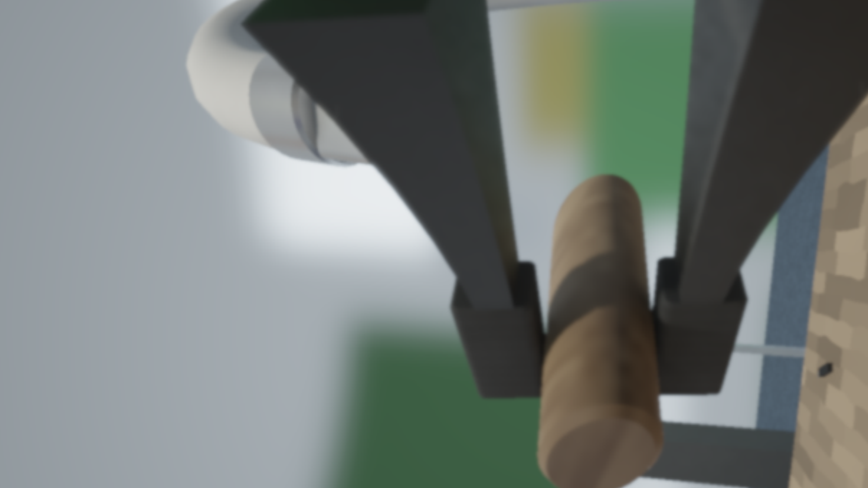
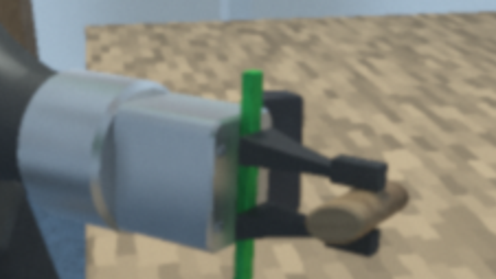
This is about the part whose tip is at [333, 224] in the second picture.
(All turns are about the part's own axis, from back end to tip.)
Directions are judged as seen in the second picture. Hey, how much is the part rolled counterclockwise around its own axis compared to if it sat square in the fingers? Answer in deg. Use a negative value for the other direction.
+13
